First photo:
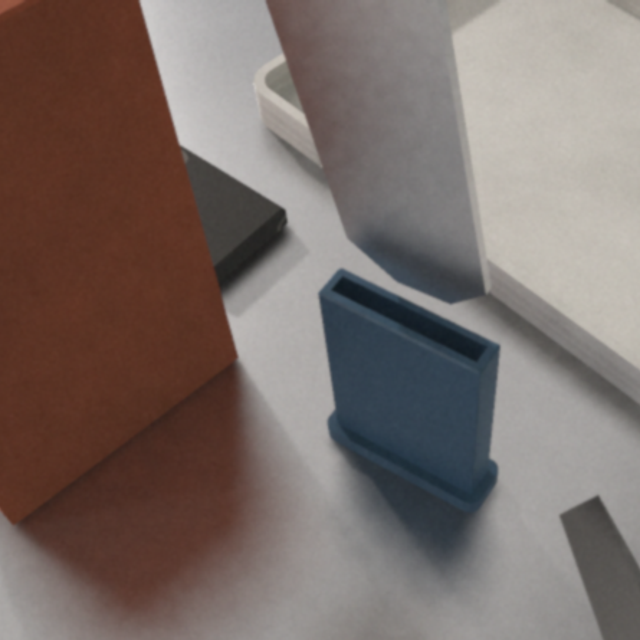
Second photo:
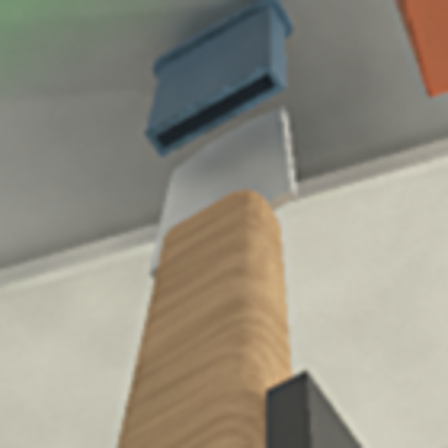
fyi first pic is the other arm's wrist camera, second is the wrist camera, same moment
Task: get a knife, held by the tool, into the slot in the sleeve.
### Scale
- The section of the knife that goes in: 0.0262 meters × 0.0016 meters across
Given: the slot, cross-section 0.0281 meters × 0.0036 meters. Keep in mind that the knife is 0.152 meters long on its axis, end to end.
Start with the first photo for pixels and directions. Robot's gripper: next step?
Tilt the knife's back end 8 degrees to the right and 3 degrees further from the camera, pivoting on its tip. Shift the knife 2.9 mm to the left and 4.9 mm nearer to the camera. Then guide it straight in.
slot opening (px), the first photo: (407, 317)
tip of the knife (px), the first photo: (424, 291)
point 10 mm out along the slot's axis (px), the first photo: (406, 278)
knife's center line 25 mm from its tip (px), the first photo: (398, 190)
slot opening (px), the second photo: (215, 111)
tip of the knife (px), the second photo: (230, 133)
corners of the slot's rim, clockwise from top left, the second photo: (154, 136), (268, 72), (276, 86), (163, 149)
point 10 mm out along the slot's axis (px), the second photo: (212, 129)
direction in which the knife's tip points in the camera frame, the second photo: [-0.08, -0.28, 0.96]
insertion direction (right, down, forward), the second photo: [-0.06, -0.43, 0.90]
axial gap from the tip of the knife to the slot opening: 0.7 mm
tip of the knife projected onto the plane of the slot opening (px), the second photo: (230, 132)
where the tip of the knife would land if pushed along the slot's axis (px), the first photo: (424, 294)
